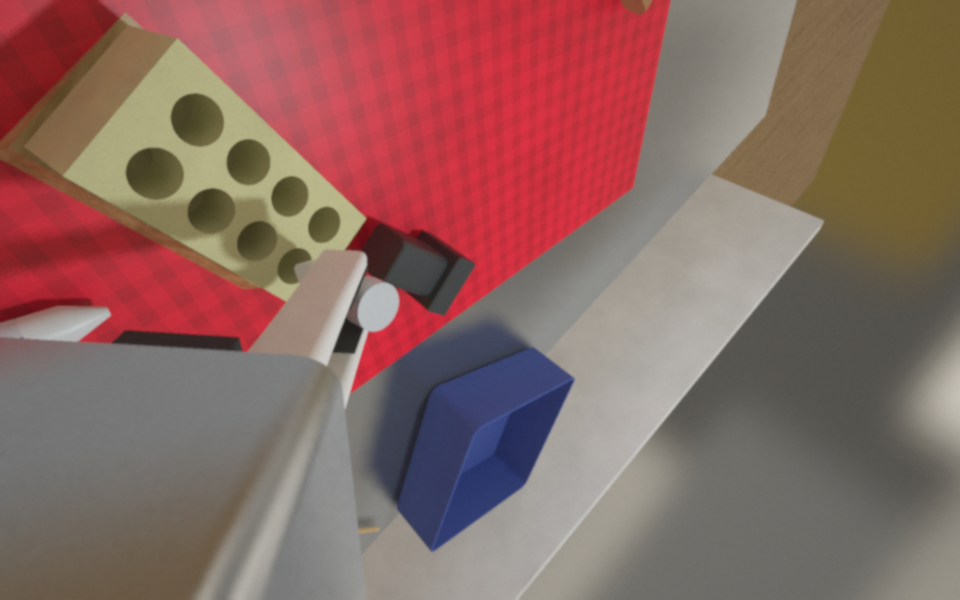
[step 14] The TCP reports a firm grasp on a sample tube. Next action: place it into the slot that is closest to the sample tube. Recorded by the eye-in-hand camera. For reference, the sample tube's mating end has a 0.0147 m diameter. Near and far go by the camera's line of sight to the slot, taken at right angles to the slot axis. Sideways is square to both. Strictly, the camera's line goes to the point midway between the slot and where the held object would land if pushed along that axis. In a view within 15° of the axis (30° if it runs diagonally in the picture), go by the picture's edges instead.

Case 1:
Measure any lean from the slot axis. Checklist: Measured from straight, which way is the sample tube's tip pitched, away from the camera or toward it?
The tip is pitched 6° away from the camera.

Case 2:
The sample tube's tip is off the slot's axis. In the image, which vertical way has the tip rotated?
Down

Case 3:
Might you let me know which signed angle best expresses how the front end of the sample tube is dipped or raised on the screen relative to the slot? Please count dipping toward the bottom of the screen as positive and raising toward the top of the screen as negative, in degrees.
+3°

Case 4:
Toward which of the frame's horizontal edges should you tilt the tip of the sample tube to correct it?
Toward the top edge
